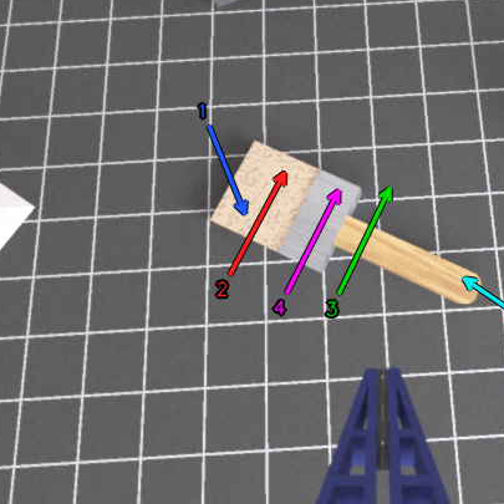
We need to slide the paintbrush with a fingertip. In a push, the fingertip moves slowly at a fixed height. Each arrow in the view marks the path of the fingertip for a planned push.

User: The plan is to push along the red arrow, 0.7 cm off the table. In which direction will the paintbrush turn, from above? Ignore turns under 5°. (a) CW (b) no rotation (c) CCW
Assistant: a
